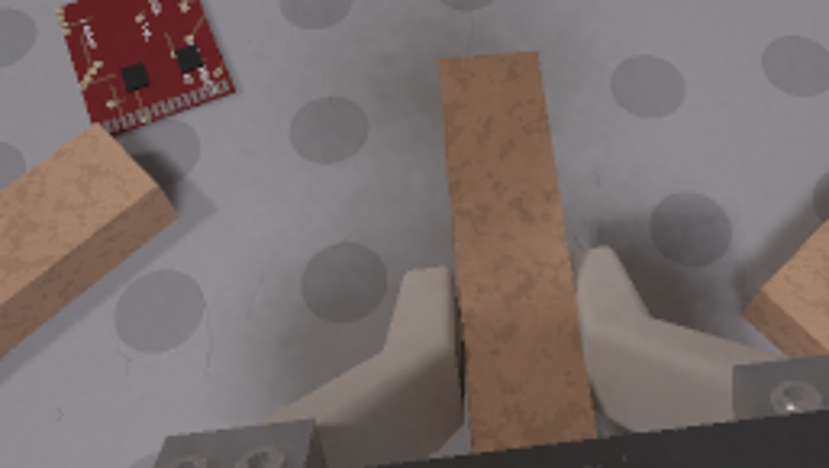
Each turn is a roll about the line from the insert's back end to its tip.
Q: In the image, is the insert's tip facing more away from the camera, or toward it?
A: Away

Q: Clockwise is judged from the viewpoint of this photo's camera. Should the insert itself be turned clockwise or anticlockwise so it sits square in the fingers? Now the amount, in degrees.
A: Anticlockwise, 4.3°
